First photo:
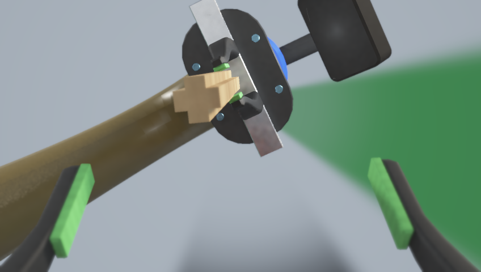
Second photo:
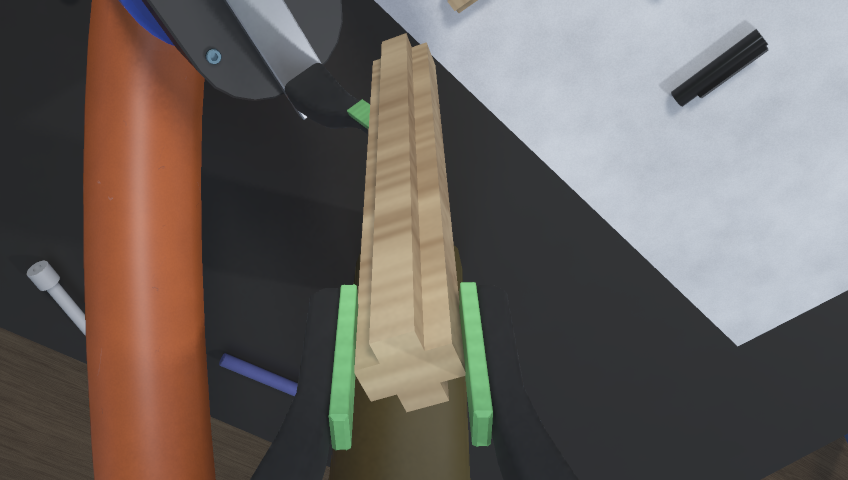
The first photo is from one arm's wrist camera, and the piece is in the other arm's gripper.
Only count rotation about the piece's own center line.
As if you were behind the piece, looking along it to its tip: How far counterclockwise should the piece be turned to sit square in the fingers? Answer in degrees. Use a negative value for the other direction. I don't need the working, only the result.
-20

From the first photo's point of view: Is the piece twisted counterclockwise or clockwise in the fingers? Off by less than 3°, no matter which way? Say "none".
Clockwise

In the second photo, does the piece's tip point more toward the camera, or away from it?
Away

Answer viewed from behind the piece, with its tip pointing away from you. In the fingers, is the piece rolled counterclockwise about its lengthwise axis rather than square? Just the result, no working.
Yes

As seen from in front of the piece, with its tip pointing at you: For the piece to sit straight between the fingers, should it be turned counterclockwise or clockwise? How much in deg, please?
Counterclockwise, 20°
